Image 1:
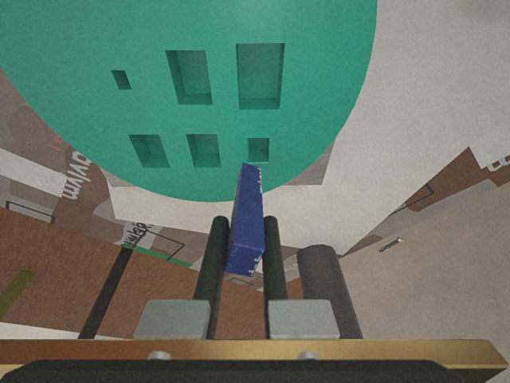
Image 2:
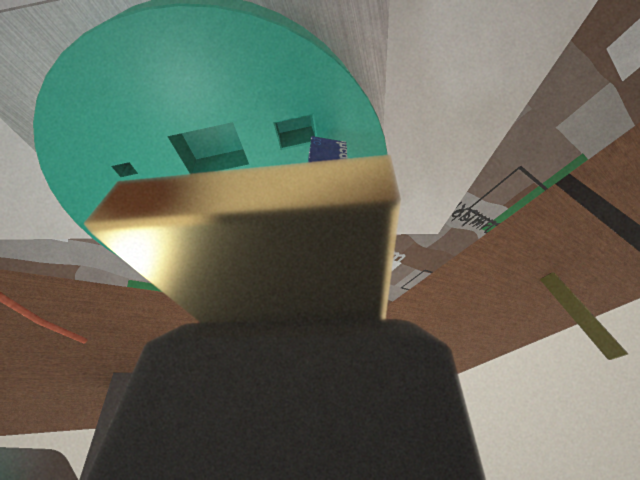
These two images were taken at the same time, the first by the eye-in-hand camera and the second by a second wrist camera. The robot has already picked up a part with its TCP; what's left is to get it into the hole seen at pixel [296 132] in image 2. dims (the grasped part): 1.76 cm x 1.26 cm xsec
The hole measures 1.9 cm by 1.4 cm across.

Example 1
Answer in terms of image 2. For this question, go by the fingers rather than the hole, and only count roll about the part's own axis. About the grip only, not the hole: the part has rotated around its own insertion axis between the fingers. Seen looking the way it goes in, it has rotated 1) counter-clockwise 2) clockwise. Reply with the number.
2

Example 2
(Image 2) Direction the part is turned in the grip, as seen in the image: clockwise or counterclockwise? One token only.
clockwise

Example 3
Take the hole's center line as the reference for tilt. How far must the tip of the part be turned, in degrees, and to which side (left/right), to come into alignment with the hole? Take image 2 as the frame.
12 degrees, left

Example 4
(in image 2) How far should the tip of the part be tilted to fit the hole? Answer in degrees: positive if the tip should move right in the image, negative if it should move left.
-12°

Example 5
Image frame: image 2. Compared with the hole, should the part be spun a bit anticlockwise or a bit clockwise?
anticlockwise

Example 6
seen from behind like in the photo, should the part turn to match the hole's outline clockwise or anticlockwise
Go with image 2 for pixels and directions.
anticlockwise

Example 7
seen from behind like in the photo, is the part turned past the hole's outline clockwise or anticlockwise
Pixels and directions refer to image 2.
clockwise

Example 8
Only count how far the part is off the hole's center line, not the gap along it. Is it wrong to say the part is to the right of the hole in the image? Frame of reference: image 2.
No

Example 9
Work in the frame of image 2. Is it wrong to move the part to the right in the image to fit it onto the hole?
Yes

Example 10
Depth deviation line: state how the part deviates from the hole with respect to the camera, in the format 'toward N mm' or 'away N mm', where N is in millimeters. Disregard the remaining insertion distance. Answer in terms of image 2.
away 8.8 mm

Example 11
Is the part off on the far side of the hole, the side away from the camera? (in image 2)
Yes

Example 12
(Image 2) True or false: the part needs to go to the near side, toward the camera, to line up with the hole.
True
